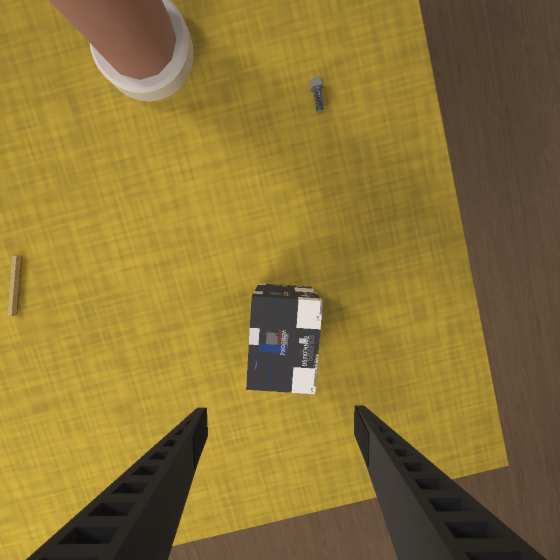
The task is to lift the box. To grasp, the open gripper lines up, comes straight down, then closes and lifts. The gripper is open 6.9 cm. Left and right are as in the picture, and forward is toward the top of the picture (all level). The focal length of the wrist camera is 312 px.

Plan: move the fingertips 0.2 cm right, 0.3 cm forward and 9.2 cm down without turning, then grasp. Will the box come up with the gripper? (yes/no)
no

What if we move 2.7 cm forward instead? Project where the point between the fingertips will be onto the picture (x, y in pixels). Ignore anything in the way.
[280, 365]

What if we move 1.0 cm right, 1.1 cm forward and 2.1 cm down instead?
[299, 380]

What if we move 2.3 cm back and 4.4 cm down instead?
[280, 416]

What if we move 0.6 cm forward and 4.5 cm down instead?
[280, 370]
